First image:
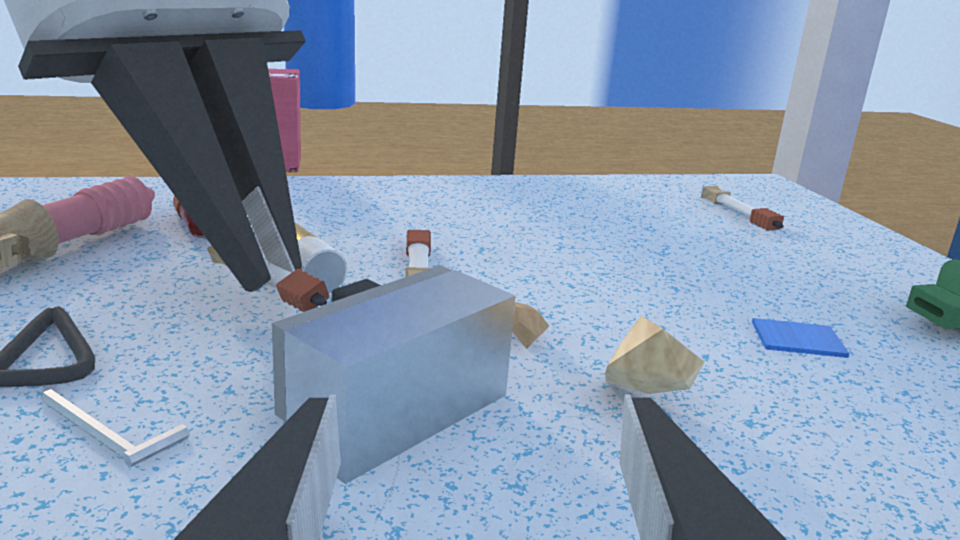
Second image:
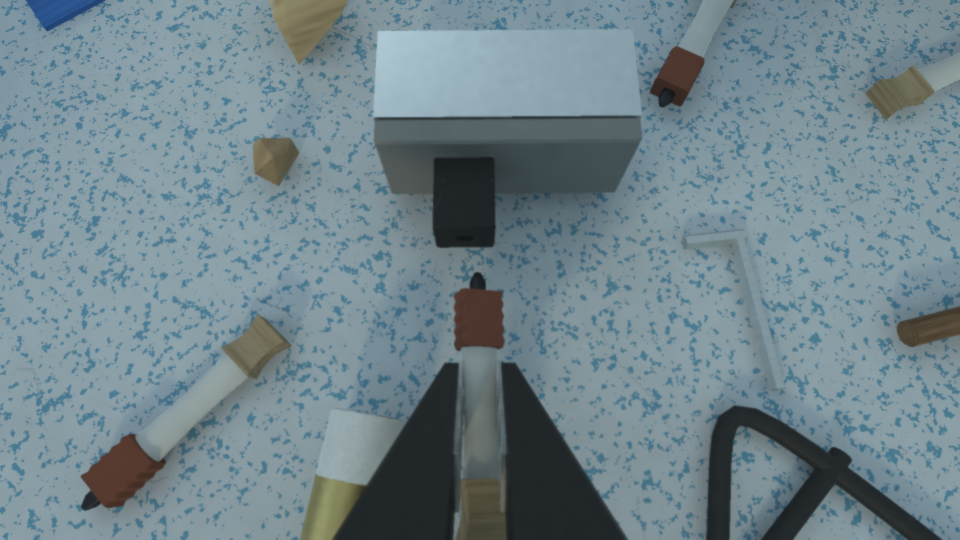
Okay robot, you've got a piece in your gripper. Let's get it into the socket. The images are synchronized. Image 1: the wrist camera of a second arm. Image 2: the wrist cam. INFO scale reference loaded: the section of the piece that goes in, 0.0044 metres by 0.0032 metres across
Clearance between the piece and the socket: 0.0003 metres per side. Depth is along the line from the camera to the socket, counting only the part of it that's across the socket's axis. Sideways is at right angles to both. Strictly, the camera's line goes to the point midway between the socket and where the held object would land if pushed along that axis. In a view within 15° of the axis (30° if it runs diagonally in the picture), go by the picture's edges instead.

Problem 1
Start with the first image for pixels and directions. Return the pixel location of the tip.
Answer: (325, 303)

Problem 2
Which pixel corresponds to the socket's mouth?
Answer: (349, 303)

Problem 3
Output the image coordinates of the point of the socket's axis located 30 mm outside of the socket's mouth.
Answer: (296, 275)

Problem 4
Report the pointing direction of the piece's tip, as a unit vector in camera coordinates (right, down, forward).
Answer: [0.75, 0.31, -0.58]

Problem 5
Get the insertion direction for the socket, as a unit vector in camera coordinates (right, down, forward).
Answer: [0.74, 0.31, -0.60]

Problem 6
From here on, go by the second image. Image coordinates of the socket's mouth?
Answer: (464, 238)

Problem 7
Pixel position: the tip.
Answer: (477, 272)

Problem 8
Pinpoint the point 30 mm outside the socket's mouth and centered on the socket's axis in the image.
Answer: (464, 351)

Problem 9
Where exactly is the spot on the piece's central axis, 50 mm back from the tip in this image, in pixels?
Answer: (482, 473)

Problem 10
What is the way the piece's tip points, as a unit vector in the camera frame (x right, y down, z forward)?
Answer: [-0.02, -0.95, 0.32]

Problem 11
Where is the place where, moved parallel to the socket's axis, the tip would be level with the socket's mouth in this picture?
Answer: (477, 241)

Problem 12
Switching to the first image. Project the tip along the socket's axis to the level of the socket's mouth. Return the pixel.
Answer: (341, 311)

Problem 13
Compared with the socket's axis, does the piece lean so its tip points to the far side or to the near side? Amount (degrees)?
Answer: Far side, 1°

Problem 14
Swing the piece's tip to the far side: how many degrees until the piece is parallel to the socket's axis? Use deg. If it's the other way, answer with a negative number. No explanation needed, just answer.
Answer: -1

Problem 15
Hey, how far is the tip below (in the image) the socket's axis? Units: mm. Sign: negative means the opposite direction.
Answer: +4

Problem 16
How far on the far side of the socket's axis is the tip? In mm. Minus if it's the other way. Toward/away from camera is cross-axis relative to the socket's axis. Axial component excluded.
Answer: -1

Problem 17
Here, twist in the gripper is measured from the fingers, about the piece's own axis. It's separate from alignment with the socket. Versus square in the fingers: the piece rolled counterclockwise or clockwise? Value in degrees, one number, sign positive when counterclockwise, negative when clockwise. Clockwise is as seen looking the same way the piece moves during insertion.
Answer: -20

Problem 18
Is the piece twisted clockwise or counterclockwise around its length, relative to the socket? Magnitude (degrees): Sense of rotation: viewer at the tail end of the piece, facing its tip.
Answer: Clockwise, 20°

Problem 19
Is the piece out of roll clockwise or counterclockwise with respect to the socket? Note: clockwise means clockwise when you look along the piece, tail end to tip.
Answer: Clockwise

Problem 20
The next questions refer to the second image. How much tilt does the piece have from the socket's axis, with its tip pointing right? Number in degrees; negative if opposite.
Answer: -1
